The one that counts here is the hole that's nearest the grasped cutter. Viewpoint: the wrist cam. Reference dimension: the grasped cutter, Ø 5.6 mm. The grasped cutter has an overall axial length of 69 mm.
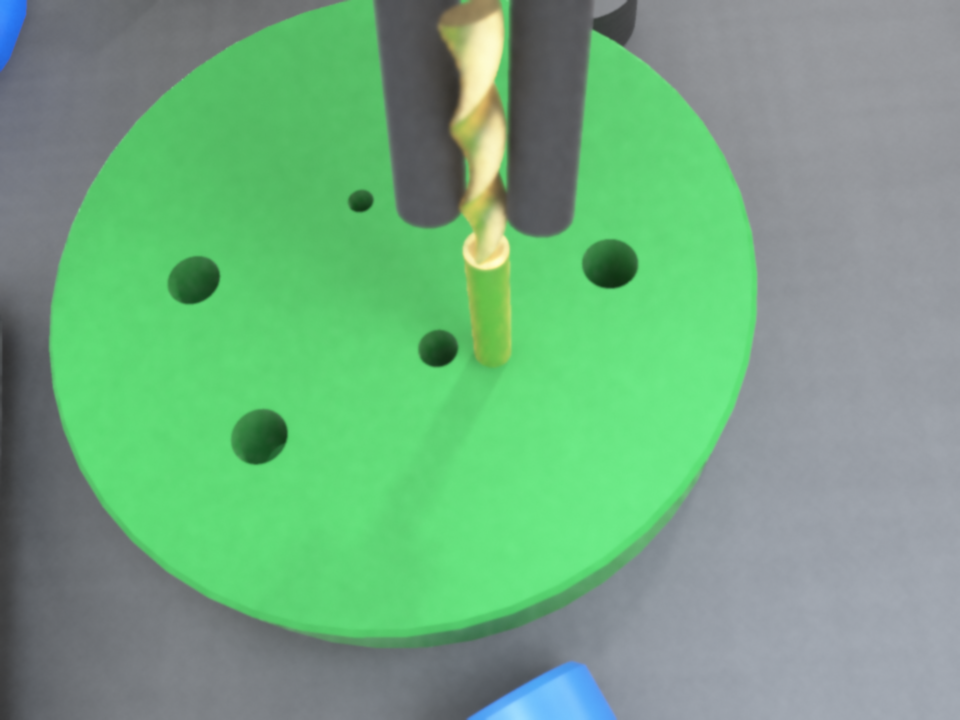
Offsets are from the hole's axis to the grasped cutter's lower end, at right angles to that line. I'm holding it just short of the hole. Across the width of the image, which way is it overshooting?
To the right.
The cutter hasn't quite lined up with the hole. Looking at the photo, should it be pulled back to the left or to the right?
It should be pulled back to the left.
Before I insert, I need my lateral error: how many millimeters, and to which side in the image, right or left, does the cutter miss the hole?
7.9 mm, right
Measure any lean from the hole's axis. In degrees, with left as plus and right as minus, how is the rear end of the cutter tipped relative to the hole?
-3°
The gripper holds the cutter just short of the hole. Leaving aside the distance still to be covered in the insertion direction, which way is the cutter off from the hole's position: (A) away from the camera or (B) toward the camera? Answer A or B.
B
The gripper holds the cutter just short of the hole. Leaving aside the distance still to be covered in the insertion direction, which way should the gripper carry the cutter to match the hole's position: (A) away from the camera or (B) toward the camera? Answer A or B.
A
